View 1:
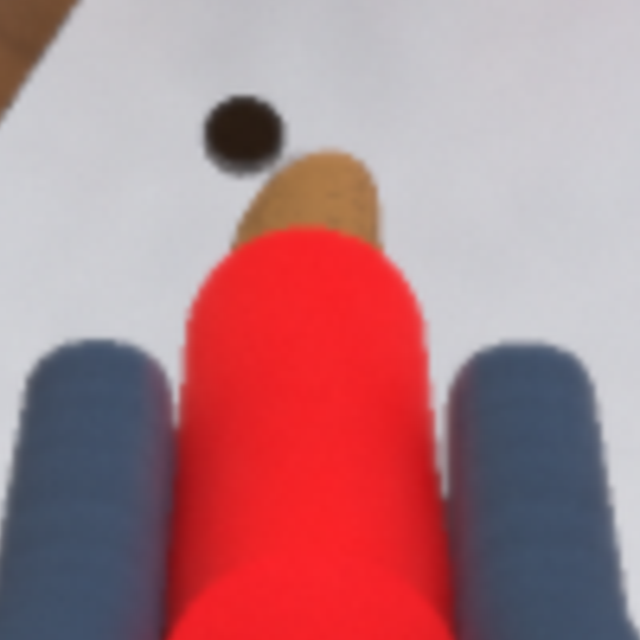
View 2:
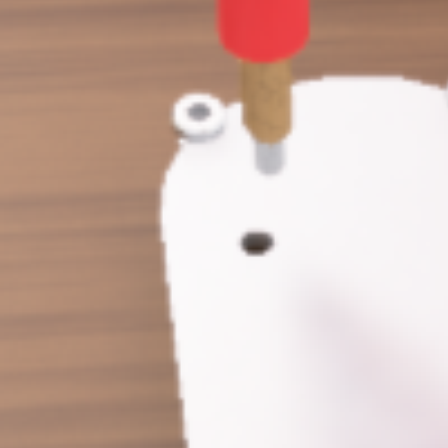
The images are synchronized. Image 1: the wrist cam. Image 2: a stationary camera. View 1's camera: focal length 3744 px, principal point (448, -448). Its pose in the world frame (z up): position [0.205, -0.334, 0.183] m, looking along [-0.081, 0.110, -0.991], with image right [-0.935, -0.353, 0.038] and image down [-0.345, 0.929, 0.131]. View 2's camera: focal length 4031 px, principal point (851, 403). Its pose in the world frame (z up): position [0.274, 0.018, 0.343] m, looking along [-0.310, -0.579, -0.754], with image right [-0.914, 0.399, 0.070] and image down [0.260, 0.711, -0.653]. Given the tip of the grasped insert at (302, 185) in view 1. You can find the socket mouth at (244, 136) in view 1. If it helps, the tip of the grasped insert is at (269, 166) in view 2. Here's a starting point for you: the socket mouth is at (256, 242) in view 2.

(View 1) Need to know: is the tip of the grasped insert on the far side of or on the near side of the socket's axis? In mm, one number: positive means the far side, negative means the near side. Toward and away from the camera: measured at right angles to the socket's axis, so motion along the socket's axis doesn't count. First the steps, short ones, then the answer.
View 1: tip at (302, 185), socket at (244, 136)
View 2: tip at (269, 166), socket at (256, 242)
Let g be the gap along the axis, d the offset away from view 1's camera, and s the offset to the right in view 1
s ≈ 2.8 mm
In view 1 it looks 2.1 mm out along the axis: 0.28 g + 0.96 d - 0.03 s = 2.1
In view 2 it looks 8.4 mm out along the axis: 0.68 g - 0.6 d + 0.41 s = 8.4
Solving: g = 10.1 mm, d = -0.7 mm
Final answer: -0.7

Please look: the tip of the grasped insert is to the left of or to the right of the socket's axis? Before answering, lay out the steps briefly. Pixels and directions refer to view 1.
Tip at (302, 185), socket at (244, 136)
Gap along the axis ≈ 10.0 mm
Pushed straight in, it lands at (303, 124)
Its miss has a component of 58.7 px right
Scale that way ≈ 20.78 px/mm
Offset = 58.7 / 20.78 = 2.8 mm
Final answer: Right
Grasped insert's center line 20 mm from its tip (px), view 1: (305, 336)
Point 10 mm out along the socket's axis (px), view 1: (240, 199)
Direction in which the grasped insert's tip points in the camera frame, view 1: [-0.04, -0.14, 0.99]
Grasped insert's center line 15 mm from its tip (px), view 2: (265, 70)
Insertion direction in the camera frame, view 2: [-0.07, 0.65, 0.75]
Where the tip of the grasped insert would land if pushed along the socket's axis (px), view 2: (273, 227)
